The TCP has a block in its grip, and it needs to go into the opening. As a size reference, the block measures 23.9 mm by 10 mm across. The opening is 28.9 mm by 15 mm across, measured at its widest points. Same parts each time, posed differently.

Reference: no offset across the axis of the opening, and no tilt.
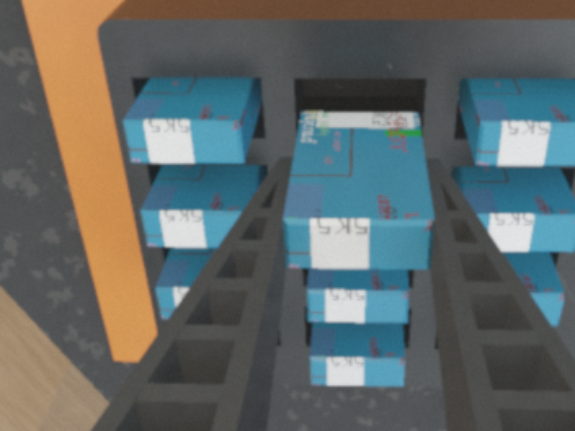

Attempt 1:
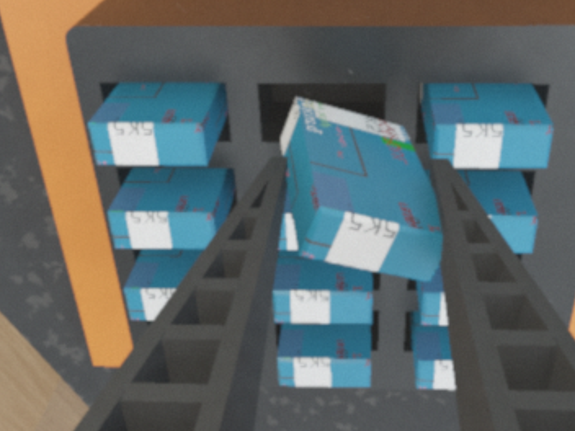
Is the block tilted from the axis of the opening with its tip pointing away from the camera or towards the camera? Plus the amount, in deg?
Towards, 2°
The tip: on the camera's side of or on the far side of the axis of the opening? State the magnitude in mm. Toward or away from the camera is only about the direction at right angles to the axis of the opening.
Camera's side, 2.9 mm
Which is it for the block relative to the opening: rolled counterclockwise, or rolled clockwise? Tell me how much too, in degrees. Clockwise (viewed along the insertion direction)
Clockwise, 21°
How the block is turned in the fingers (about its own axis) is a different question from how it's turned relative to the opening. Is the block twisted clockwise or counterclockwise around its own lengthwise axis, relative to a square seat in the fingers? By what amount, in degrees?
Clockwise, 21°
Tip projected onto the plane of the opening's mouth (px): (343, 103)
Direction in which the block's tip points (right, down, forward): [-0.14, -0.55, 0.83]

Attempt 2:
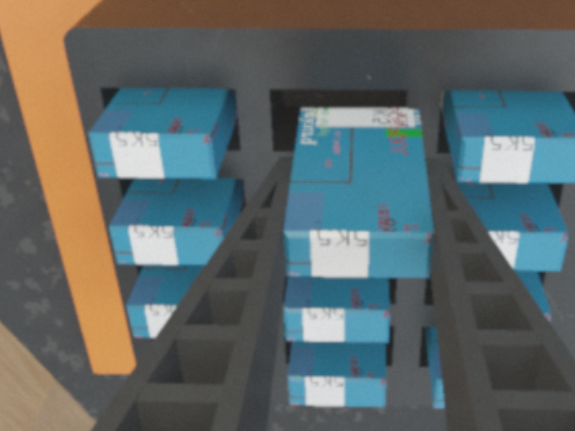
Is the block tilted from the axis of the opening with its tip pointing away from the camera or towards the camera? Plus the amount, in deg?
Towards, 5°
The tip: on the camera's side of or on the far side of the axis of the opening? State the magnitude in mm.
Camera's side, 0.8 mm
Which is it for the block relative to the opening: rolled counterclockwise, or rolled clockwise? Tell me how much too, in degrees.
0°
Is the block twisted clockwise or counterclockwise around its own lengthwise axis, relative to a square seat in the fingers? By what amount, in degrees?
0°
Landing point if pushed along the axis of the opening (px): (359, 118)
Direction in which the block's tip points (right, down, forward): [0.04, -0.60, 0.80]

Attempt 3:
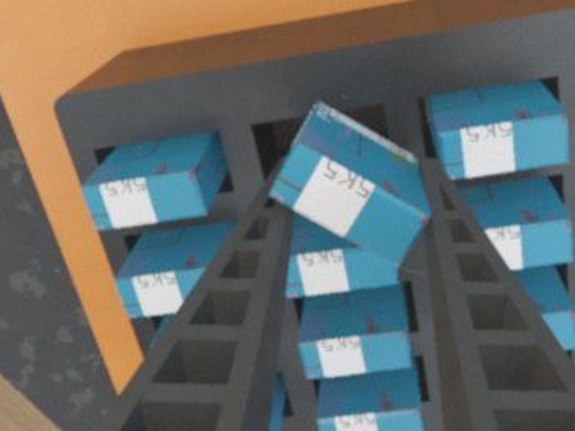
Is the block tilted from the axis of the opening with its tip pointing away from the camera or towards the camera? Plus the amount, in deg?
Away, 8°
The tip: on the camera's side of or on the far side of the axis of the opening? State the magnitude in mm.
Camera's side, 1.5 mm
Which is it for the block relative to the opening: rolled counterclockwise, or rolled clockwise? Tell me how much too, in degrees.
Clockwise, 40°
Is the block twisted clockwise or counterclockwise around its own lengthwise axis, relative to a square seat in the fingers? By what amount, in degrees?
Clockwise, 30°
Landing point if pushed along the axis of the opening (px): (355, 143)
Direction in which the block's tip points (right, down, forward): [0.06, -0.29, 0.95]

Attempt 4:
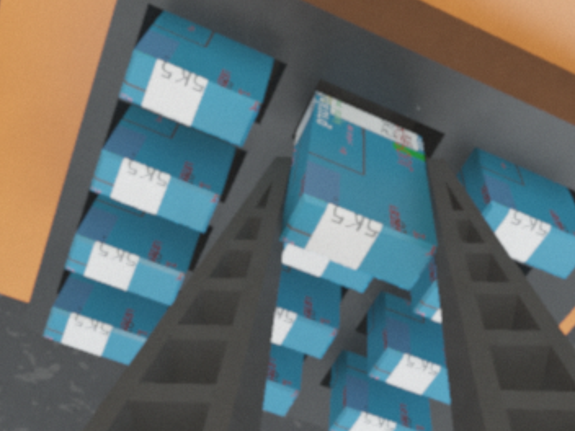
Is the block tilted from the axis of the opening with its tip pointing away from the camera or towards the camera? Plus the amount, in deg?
0°
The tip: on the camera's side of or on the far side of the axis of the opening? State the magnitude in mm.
Camera's side, 0.9 mm
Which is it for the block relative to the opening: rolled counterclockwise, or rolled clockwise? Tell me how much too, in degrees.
0°
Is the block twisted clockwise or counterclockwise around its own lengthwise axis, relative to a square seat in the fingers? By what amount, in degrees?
Clockwise, 25°
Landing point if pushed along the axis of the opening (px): (358, 132)
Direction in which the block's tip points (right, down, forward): [0.03, -0.53, 0.85]

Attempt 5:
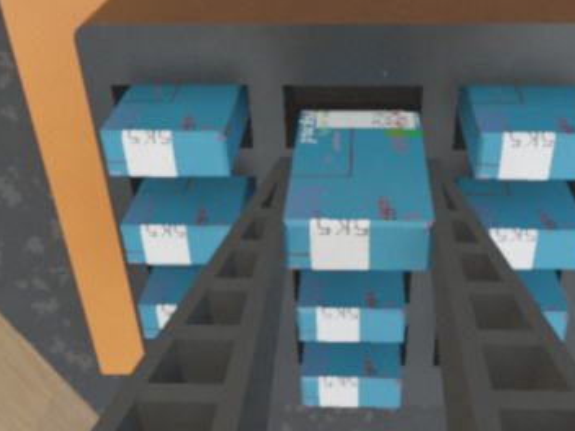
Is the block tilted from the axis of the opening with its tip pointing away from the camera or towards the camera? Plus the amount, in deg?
0°
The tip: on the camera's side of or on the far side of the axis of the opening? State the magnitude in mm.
Far side, 2.0 mm
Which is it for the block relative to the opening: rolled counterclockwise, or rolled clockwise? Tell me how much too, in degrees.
0°
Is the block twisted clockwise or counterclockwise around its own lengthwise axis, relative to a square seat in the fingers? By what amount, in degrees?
0°
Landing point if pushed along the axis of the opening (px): (359, 126)
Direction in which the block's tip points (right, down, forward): [0.04, -0.54, 0.84]
